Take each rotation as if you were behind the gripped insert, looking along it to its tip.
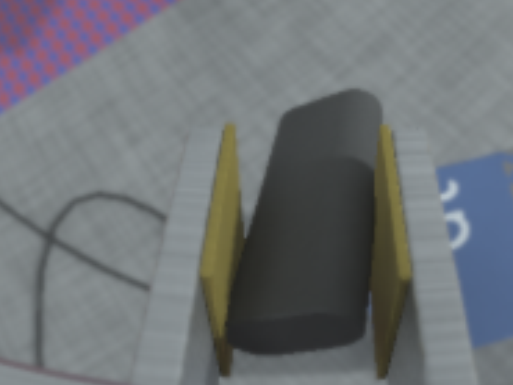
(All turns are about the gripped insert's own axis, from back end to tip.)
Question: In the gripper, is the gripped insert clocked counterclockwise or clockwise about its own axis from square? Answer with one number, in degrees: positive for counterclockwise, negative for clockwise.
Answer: 29
